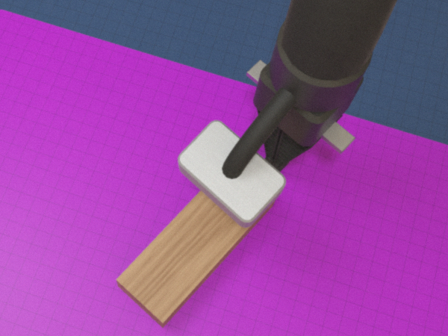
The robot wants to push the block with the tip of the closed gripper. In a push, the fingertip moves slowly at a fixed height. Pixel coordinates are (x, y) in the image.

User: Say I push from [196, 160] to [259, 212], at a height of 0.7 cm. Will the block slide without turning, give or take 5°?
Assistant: No

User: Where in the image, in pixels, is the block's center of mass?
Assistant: [197, 241]

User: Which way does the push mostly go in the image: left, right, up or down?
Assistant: right
